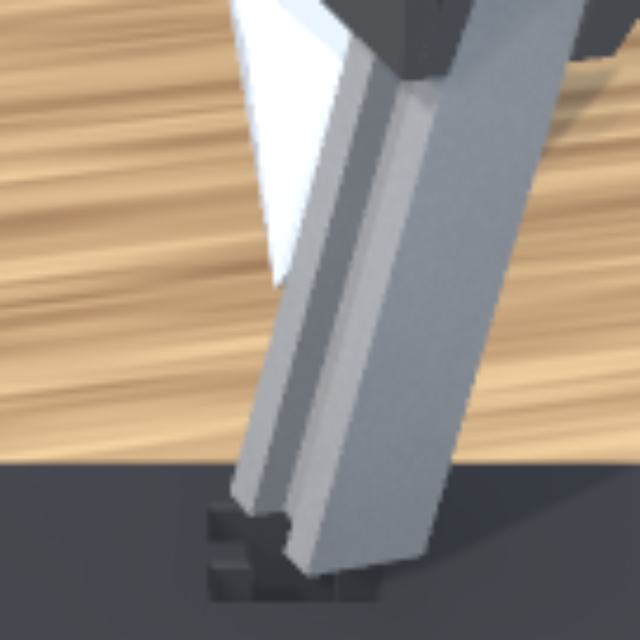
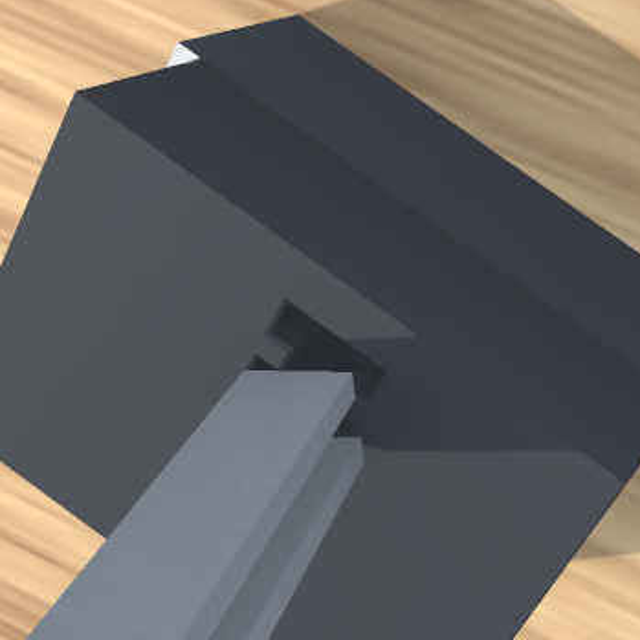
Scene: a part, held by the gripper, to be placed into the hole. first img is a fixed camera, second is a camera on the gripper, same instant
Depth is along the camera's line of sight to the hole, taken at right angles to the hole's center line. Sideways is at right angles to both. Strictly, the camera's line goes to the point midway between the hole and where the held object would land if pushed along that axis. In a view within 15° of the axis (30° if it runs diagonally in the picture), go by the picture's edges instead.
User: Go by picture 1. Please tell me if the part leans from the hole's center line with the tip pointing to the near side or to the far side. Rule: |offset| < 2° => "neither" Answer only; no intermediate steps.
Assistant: neither
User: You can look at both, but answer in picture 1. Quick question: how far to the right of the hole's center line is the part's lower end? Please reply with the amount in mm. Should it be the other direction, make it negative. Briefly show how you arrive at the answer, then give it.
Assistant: Tip at [324, 532], hole at [294, 552]
Gap along the axis ≈ 2.4 mm
Pushed straight in, it lands at [323, 560]
Its miss has a component of 29.3 px right
Scale that way ≈ 13.48 px/mm
Offset = 29.3 / 13.48 = 2.2 mm
So: 2.2
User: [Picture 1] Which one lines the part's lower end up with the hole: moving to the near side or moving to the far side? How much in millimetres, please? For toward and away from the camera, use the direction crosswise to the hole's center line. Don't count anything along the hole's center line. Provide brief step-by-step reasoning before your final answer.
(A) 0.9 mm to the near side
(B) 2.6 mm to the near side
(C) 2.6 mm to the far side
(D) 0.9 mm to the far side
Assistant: Picture 1: tip at [324, 532], hole at [294, 552]
Picture 2: tip at [308, 412], hole at [309, 380]
Let g be the gap along the axis, d the offset away from picture 1's camera, and s the offset to the right in picture 1
s ≈ 2.2 mm
In picture 1 it looks 1.5 mm out along the axis: 0.83 g + 0.56 d = 1.5
In picture 2 it looks 1.9 mm out along the axis: 0.69 g - 0.7 d - 0.19 s = 1.9
Solving: g = 2.4 mm, d = -0.9 mm
So: D
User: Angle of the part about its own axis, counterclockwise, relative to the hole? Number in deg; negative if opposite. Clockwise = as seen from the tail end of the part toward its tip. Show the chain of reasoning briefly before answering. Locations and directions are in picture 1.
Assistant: Across its tip, its midline runs from [273, 541] to [373, 523]
Matched to the hole, that would run from [264, 521] to [384, 543]
So it's rolled about 32° counterclockwise
So: 32
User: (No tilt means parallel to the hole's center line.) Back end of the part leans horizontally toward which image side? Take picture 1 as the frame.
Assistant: Right
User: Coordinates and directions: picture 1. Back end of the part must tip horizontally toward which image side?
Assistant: Left
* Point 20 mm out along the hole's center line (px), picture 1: [298, 319]
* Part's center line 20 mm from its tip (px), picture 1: [388, 302]
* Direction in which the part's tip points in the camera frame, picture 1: [-0.24, 0.76, 0.61]
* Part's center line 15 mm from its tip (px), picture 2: [235, 521]
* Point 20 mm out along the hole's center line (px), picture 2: [164, 498]
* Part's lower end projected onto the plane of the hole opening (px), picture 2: [322, 399]
